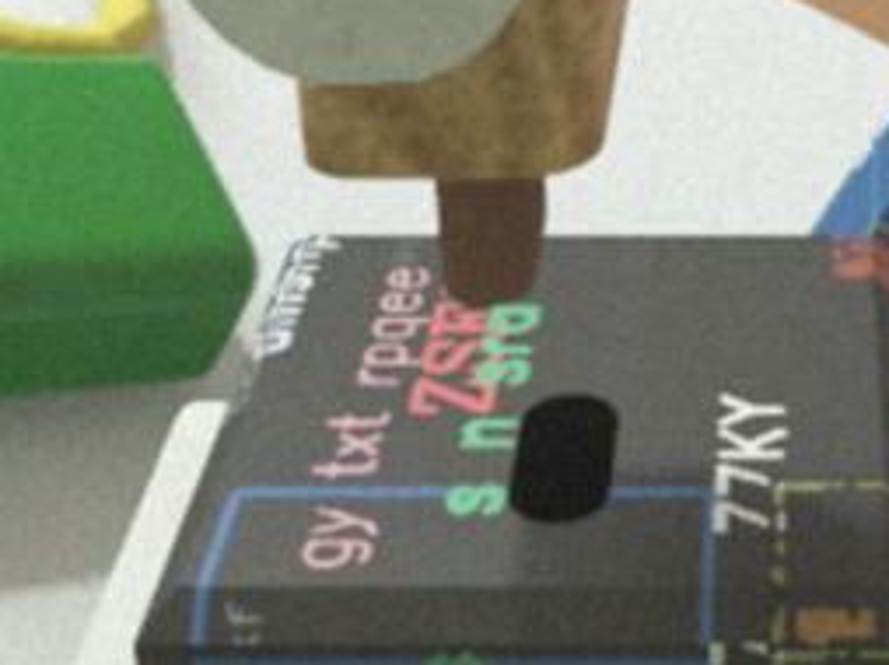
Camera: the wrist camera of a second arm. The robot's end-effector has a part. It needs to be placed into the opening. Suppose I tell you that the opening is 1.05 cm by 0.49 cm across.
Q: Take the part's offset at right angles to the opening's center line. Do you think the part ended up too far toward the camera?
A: Yes

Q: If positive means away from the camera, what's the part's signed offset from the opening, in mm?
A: -2.6 mm

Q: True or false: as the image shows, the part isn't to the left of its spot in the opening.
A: False

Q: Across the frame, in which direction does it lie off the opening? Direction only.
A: left

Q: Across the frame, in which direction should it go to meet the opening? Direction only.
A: right
